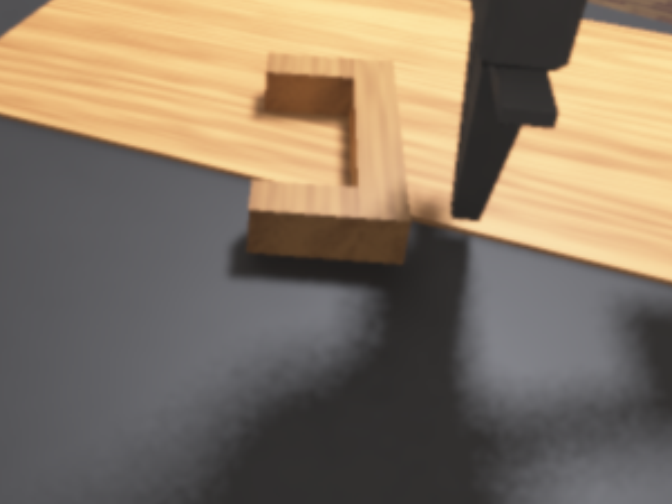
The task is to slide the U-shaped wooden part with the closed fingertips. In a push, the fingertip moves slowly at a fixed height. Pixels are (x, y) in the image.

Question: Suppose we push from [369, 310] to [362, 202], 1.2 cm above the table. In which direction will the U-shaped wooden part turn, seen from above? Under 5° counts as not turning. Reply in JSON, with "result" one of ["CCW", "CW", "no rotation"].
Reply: {"result": "no rotation"}
